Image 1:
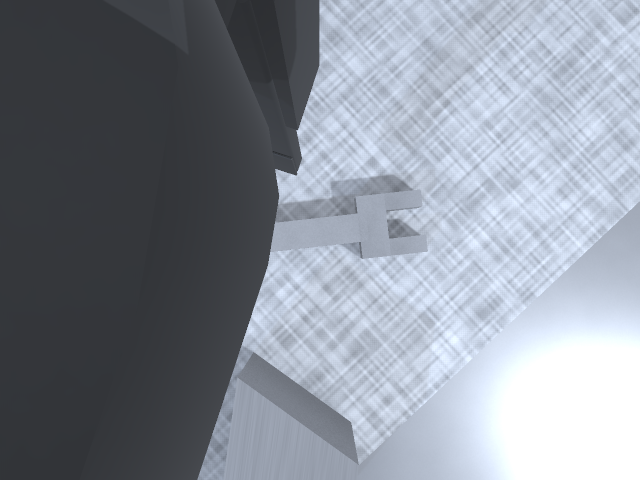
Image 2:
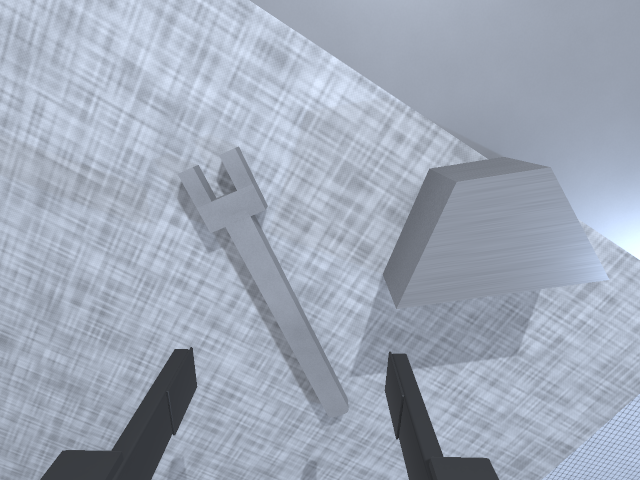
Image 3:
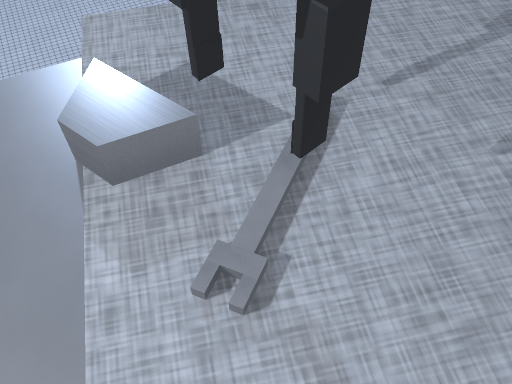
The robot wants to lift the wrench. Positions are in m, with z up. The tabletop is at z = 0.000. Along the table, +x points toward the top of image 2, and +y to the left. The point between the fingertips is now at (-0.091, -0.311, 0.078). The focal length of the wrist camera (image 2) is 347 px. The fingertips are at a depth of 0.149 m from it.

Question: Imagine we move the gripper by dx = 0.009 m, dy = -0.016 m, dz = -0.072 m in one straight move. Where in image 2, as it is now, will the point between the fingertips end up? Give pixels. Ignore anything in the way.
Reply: (326, 276)

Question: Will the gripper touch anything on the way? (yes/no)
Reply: yes

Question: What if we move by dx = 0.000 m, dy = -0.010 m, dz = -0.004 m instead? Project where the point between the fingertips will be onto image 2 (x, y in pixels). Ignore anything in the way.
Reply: (314, 362)

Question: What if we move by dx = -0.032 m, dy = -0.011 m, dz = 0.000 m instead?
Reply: (317, 426)
